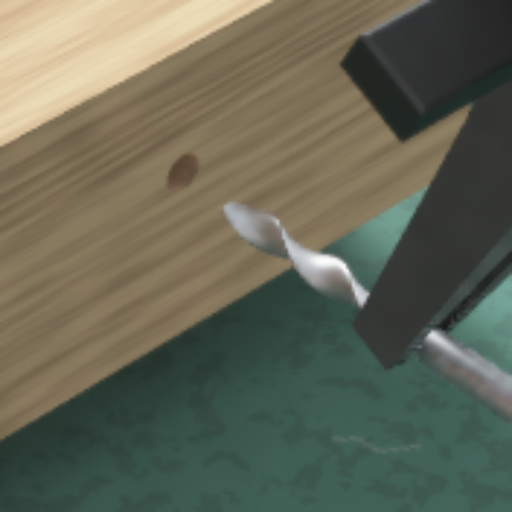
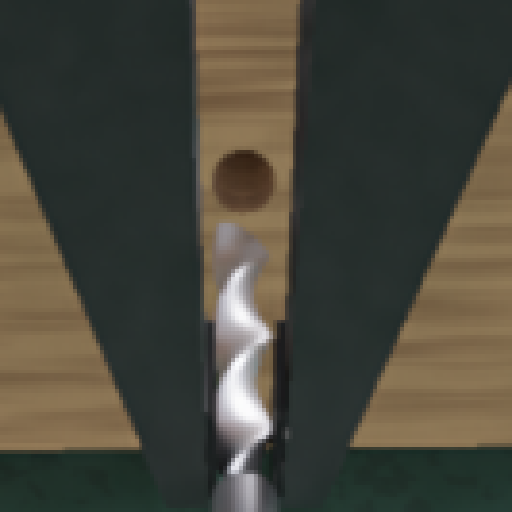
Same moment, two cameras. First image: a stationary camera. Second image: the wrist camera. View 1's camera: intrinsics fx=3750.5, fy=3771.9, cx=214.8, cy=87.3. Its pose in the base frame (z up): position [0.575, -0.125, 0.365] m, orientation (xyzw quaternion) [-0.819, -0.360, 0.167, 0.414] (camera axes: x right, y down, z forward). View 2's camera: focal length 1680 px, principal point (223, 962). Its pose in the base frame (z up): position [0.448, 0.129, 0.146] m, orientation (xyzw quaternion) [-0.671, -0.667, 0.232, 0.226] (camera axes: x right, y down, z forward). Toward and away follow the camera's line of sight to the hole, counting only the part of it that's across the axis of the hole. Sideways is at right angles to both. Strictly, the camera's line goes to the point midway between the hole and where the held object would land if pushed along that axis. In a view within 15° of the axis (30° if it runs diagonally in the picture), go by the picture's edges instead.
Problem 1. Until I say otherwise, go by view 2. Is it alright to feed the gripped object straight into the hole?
Yes. It's lined up and straight, so guide it straight in.
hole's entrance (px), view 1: (183, 172)
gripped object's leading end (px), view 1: (233, 210)
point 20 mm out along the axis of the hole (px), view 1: (294, 248)
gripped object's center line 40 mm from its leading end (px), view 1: (466, 370)
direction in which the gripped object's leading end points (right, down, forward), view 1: [-0.68, -0.45, 0.57]
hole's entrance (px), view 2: (243, 181)
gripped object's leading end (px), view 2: (240, 241)
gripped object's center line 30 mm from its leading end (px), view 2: (243, 464)
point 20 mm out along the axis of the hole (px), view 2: (246, 311)
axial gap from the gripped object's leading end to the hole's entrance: 10 mm
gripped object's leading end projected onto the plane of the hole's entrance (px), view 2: (239, 181)
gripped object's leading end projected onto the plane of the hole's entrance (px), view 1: (180, 173)
